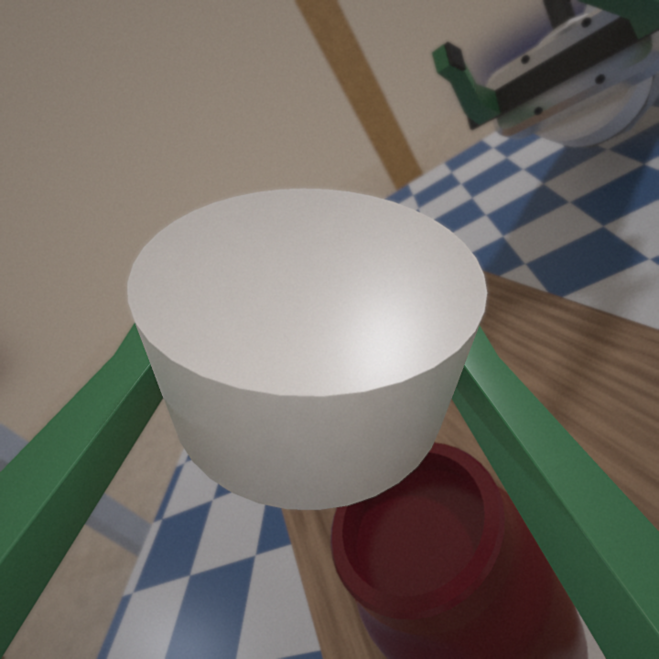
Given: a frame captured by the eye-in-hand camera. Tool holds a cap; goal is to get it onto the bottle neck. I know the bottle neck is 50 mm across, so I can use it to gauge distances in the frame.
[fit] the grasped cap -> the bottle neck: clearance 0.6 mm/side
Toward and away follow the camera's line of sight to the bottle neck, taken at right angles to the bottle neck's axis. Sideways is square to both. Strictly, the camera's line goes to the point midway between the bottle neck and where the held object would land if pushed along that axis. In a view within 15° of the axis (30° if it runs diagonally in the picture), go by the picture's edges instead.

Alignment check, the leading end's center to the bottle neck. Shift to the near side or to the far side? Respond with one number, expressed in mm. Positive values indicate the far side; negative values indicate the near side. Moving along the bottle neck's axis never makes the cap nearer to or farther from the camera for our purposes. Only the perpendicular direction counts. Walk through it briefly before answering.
Leading end at [309, 379], bottle neck at [408, 514]
Gap along the axis ≈ 55.4 mm
Pushed straight on, it lands at [410, 518]
Its miss has a component of 4.5 px to the near side
Scale that way ≈ 3.26 px/mm
Offset = 4.5 / 3.26 = 1.4 mm
Answer: 1.4
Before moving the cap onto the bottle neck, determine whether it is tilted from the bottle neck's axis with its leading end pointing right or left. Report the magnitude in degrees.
23 deg left
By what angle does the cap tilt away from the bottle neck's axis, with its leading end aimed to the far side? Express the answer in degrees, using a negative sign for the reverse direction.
23
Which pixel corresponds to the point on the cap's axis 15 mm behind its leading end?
[309, 326]
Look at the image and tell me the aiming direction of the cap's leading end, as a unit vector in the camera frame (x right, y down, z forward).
[-0.03, 0.73, 0.68]
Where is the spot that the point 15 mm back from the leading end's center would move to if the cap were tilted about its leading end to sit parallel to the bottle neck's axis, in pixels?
[270, 326]
